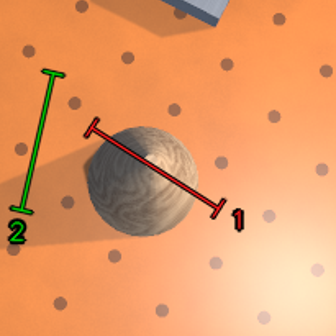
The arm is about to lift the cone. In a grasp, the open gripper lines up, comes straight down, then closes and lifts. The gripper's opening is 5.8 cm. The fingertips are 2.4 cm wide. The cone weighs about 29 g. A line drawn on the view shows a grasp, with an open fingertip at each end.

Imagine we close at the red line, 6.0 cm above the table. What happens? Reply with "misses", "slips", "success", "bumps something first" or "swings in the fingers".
success
